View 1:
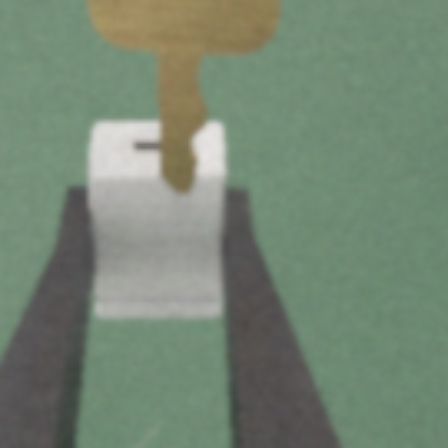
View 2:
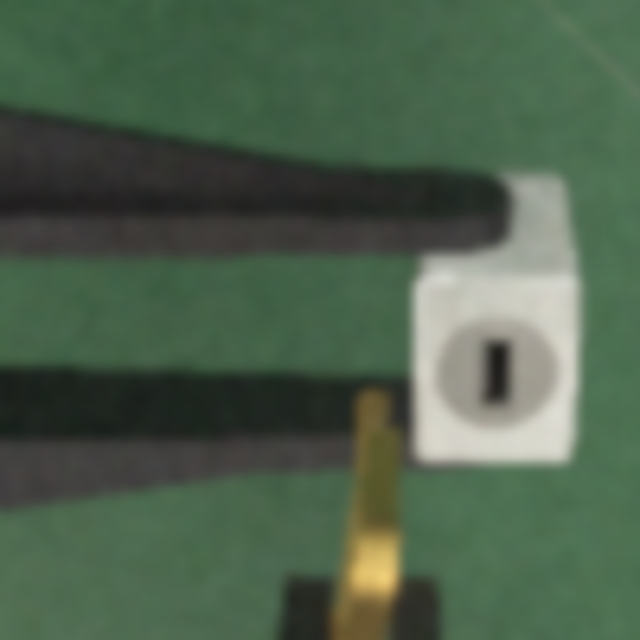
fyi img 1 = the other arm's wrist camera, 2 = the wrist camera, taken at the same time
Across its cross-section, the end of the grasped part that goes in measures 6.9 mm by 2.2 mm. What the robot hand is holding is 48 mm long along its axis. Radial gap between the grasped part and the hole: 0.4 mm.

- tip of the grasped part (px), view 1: x=183, y=190
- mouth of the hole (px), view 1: x=157, y=146
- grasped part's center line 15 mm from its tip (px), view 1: x=184, y=99
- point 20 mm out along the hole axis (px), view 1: x=156, y=28
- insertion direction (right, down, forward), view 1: [0.01, 0.82, 0.57]
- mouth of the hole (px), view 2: x=496, y=373
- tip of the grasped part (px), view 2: x=371, y=408
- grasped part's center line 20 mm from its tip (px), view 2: x=367, y=506
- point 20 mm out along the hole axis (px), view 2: x=503, y=469
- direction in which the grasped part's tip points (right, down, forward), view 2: [-0.01, -0.53, 0.84]
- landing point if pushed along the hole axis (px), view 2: x=371, y=407
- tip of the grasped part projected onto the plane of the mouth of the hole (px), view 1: x=183, y=190
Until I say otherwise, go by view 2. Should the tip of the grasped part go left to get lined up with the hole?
no
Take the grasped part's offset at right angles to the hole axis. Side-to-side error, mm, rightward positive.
-12.8 mm
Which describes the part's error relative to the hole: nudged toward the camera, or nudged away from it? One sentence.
It's nudged away from the camera.
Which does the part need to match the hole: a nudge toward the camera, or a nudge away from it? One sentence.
It needs a nudge toward the camera.
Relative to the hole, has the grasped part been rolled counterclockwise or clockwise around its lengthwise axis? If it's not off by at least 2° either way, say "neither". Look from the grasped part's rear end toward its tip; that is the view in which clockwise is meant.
clockwise
